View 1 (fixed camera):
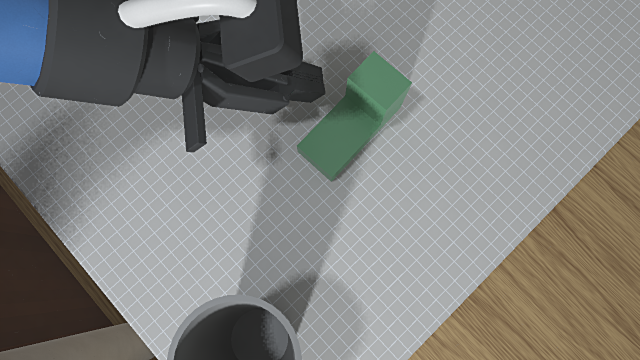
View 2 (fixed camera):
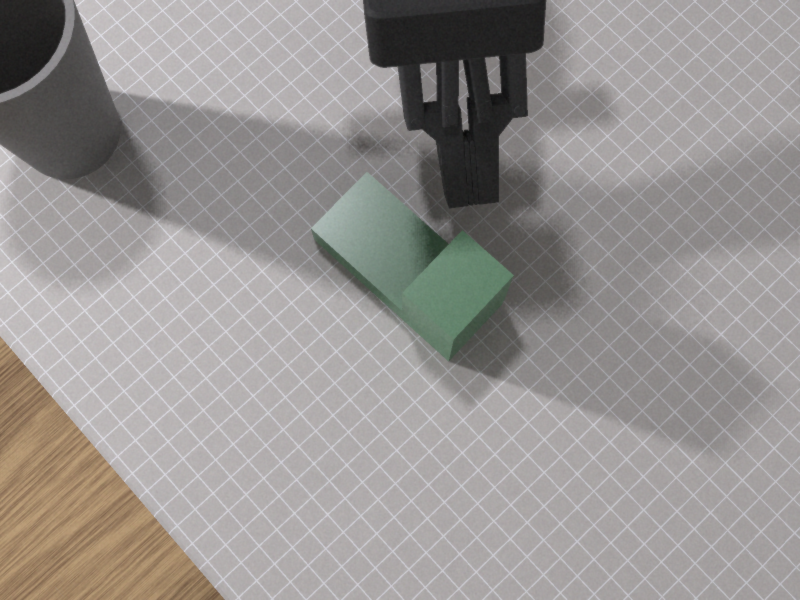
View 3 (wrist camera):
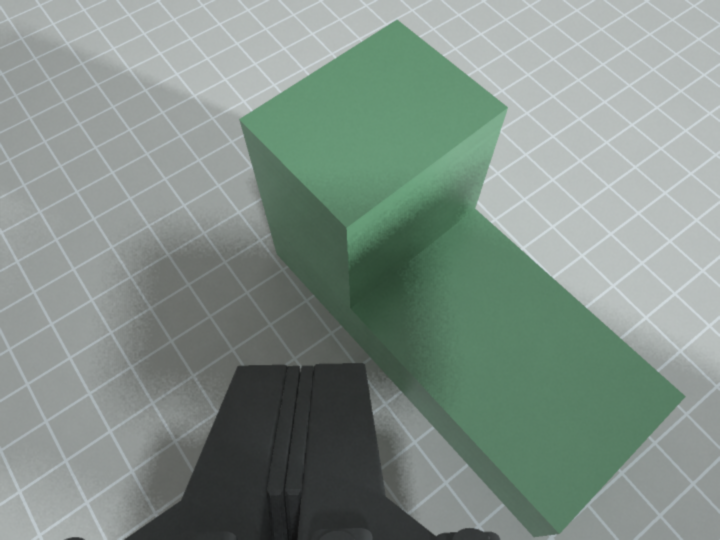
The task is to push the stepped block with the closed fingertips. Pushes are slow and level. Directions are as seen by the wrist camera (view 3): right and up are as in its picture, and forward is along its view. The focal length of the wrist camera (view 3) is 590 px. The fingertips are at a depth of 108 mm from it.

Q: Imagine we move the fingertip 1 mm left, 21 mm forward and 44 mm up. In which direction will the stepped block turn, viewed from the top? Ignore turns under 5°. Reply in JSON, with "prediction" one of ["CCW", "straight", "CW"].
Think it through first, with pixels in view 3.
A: The push goes from (303, 408) to (306, 186).
In view 3, it goes mostly up.
The center of mass is at (424, 262). Projected to the push's height, it's at (427, 248).
The push's line passes left of the center of mass.
Pushing up, left of the center of mass, turns it clockwise.
Answer: {"prediction": "CW"}

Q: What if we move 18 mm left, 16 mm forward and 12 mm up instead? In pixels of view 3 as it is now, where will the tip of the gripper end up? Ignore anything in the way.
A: (224, 332)

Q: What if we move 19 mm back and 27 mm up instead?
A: (291, 255)
